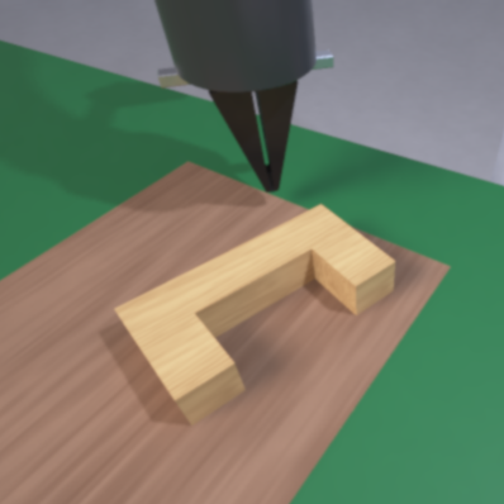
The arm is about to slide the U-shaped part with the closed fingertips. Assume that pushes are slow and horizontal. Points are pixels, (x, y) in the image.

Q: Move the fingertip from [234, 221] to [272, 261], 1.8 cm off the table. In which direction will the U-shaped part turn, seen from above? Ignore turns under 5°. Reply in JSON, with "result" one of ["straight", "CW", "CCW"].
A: {"result": "CW"}
